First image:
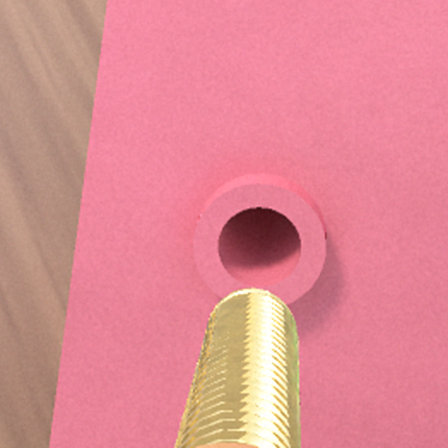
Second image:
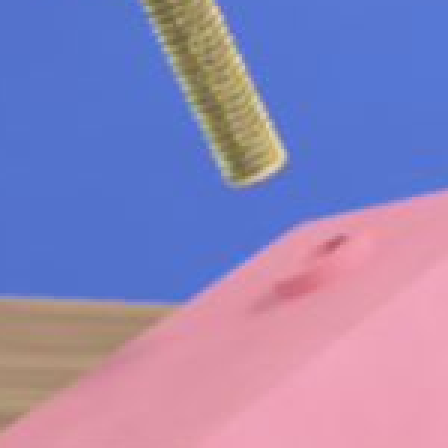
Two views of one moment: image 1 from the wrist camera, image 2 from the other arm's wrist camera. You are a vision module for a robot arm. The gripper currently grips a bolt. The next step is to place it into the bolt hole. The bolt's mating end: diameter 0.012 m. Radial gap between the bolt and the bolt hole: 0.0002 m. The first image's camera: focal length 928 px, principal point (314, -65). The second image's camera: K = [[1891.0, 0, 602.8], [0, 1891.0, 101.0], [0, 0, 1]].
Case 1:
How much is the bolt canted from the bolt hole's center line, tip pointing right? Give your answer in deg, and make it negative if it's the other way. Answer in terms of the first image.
-1

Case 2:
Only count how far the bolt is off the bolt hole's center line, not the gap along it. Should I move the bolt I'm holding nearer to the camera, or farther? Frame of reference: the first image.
I should move it nearer.

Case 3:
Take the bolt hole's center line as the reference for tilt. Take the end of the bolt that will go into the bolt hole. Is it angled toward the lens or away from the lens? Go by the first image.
Away from the lens

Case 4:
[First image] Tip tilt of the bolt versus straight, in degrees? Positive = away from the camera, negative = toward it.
+12°

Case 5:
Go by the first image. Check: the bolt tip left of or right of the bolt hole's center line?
right

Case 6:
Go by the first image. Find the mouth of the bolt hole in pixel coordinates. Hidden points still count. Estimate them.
(259, 247)

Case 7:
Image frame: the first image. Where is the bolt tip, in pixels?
(251, 333)

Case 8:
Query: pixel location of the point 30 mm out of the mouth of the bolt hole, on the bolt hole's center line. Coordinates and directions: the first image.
(241, 365)

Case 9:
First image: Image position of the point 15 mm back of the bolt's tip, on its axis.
(246, 380)

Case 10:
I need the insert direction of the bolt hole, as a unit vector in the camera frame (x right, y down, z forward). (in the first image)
[0.01, -0.12, 0.99]

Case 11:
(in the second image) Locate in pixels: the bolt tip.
(256, 170)

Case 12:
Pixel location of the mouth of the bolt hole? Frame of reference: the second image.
(317, 253)

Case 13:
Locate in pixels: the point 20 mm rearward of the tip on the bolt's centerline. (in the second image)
(210, 71)

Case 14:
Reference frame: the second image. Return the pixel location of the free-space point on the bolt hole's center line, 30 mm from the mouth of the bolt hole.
(233, 108)

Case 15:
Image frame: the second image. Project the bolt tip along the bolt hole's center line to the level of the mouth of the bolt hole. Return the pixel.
(306, 256)

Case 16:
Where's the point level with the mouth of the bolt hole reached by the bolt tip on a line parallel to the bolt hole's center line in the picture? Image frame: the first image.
(261, 266)

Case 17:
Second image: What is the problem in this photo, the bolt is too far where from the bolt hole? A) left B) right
A

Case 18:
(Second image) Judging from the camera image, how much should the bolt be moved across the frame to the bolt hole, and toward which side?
2.0 mm toward the right

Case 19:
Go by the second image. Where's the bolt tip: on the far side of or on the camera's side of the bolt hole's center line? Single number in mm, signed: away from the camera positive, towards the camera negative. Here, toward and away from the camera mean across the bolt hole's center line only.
2.3

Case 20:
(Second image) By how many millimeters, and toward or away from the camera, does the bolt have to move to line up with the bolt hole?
2.3 mm toward the camera.
